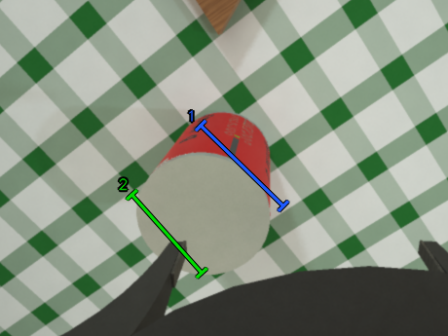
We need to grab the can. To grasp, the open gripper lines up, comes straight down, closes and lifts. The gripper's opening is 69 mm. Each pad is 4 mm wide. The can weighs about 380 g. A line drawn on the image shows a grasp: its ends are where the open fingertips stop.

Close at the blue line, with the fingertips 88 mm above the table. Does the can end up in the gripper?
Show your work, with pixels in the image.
Open fingertips: (200, 125) and (283, 206)
Way in: clear.
The fingers overlap it by 22 mm from their tips.
They meet a corner or a slope.
That's too steep for friction to hold.
Answer: No.
